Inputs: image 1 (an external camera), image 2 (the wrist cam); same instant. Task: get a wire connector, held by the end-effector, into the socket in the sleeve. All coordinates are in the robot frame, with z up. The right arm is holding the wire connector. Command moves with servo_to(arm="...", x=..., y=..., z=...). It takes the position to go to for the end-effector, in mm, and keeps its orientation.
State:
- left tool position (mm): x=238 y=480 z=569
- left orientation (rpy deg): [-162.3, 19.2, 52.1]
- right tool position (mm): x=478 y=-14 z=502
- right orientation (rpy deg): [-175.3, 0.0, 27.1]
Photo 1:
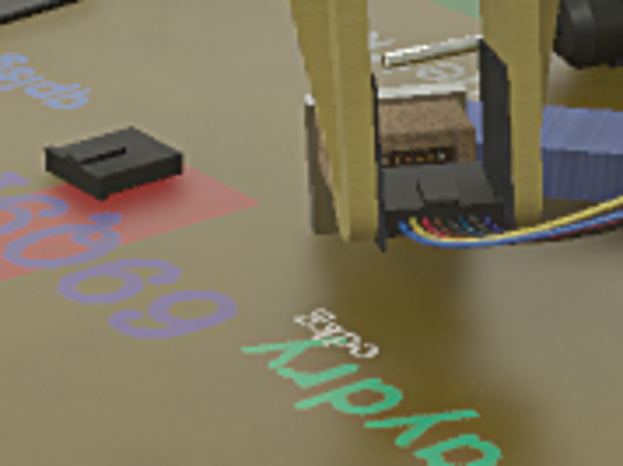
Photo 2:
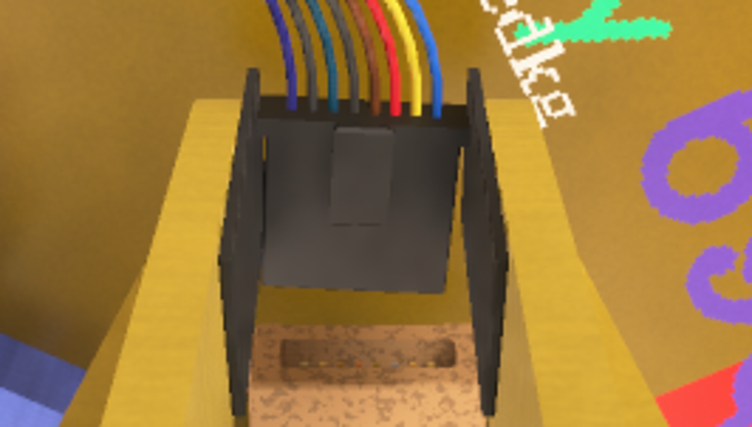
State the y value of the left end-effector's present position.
480
